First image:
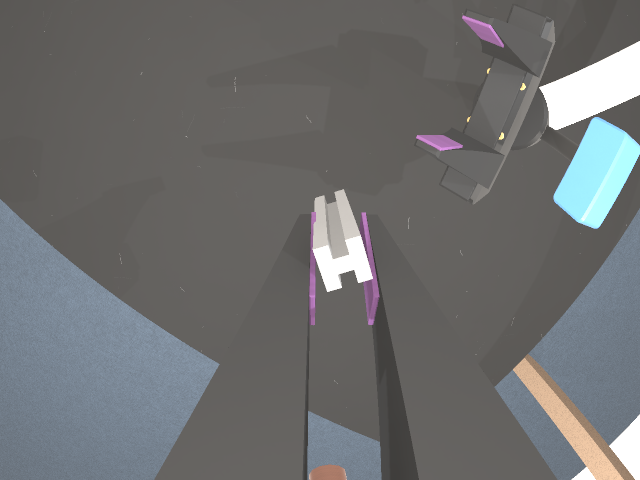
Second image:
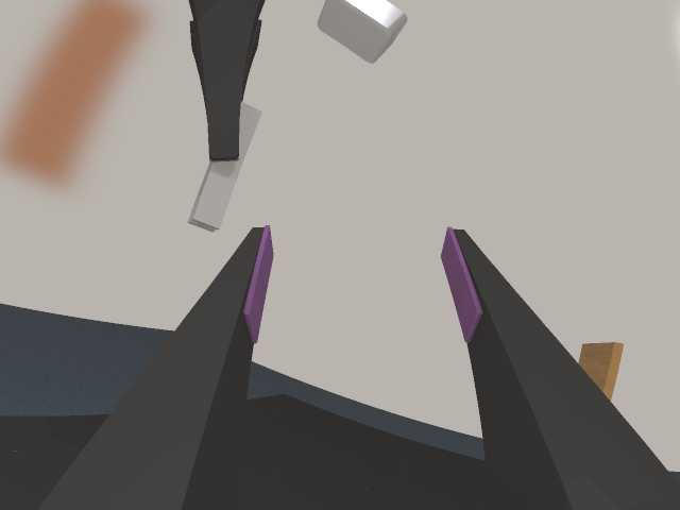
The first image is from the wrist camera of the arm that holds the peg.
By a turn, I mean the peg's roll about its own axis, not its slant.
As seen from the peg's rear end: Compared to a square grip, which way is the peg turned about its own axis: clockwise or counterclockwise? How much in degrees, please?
18° counterclockwise
